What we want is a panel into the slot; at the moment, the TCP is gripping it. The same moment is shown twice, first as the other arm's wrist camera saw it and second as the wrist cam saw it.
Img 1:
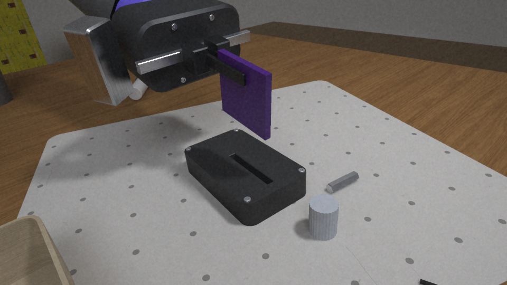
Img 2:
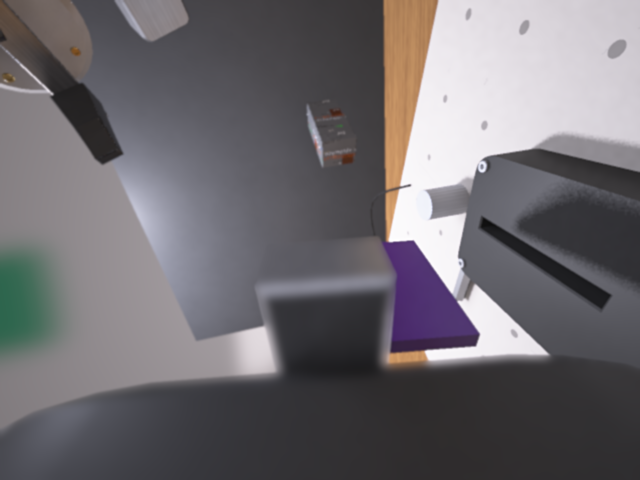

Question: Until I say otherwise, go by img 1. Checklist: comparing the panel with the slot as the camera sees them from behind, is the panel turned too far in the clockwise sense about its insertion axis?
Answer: No

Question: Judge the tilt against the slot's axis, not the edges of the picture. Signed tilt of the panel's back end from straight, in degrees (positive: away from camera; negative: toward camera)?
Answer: -8°

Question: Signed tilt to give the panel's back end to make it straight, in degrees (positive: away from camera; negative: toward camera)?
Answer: +8°

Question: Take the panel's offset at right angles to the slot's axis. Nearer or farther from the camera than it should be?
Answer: farther

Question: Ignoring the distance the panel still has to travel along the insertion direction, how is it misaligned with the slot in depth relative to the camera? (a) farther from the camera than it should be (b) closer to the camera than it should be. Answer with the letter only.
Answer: a

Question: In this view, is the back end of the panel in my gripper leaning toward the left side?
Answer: No

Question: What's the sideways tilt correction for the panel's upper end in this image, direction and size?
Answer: Left, 3°

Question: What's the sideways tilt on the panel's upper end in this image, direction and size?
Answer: Right, 3°
